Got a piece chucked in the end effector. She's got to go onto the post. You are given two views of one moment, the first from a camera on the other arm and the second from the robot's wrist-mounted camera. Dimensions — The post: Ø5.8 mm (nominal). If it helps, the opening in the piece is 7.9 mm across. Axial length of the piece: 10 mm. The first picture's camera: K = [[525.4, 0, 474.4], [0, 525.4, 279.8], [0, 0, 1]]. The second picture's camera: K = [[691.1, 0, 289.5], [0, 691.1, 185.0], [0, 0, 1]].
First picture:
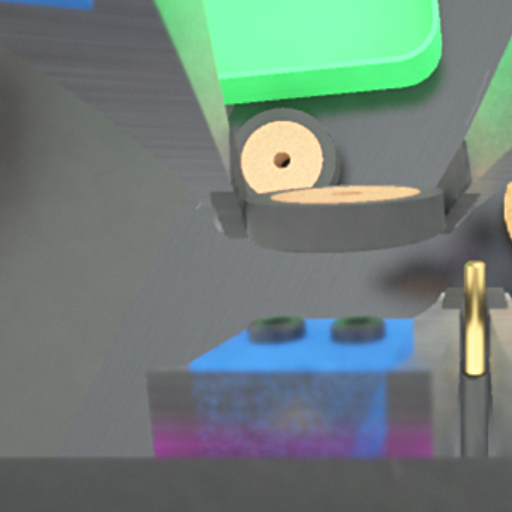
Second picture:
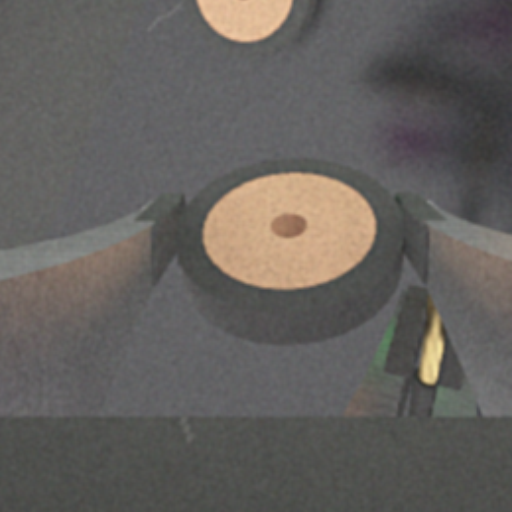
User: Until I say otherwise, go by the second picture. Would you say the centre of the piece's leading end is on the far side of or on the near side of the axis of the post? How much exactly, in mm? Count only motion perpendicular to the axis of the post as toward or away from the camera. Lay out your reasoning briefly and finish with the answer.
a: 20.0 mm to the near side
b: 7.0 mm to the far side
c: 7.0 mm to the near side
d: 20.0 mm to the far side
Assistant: The second picture: leading end at (291, 259), post at (443, 282)
The first picture: leading end at (350, 233), post at (475, 262)
Let g be the gap along the axis, d the offset away from the second picture's camera, and s the offset to the right in the second picture
s ≈ -34.2 mm
In the second picture it looks -0.7 mm out along the axis: 0.72 g + 0.68 d + 0.1 s = -0.7
In the first picture it looks 7.4 mm out along the axis: 0.98 g + 0.2 d + 0.04 s = 7.4
Solving: g = 10.4 mm, d = -7.0 mm
Answer: c
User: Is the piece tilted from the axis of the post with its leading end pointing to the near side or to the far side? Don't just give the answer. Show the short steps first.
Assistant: Leading end at (291, 259)
10 mm back along its center line: (289, 226)
If it were straight, that would be at (290, 225)
The difference has a component of 1.0 px to the near side
At about 3.07 px/mm, that's 1.0 / 3.07 = 0.3 mm
Its rear end leans asin(0.3 / 10) = 2° that way, so its leading end points to the far side
Answer: far side
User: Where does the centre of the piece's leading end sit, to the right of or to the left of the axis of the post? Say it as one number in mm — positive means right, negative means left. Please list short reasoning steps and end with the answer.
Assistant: Leading end at (291, 259), post at (443, 282)
Gap along the axis ≈ 10.4 mm
Pushed straight on, it lands at (293, 293)
Its miss has a component of 149.5 px left
Scale that way ≈ 4.37 px/mm
Offset = 149.5 / 4.37 = 34.2 mm
Answer: -34.2
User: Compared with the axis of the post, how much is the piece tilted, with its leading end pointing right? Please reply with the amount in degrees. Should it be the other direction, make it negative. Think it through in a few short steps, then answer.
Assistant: Leading end at (291, 259)
10 mm back along its center line: (289, 226)
If it were straight, that would be at (290, 225)
The difference has a component of 1.3 px left
At about 4.69 px/mm, that's 1.3 / 4.69 = 0.3 mm
Its rear end leans asin(0.3 / 10) = 2° that way, so its leading end points right
Answer: 2
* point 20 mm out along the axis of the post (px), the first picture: (475, 192)
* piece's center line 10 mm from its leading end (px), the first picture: (347, 194)
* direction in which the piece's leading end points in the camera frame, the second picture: [0.06, 0.79, 0.62]
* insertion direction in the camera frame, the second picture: [0.03, 0.80, 0.59]
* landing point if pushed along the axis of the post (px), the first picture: (353, 272)
